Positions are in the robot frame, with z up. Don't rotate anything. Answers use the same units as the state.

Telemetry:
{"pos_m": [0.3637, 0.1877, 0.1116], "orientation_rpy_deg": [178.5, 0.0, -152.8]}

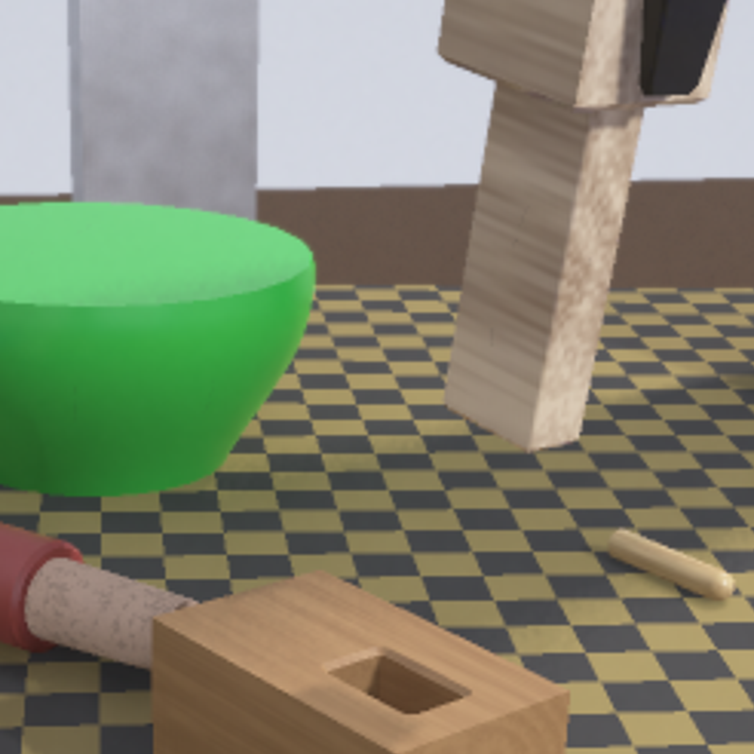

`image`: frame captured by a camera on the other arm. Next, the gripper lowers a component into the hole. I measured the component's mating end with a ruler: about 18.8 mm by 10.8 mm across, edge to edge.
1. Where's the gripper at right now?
[0.3637, 0.1877, 0.1116]
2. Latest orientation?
[178.5, 0.0, -152.8]
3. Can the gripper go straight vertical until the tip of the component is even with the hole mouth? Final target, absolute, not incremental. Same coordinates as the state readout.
[0.3637, 0.1877, 0.0762]
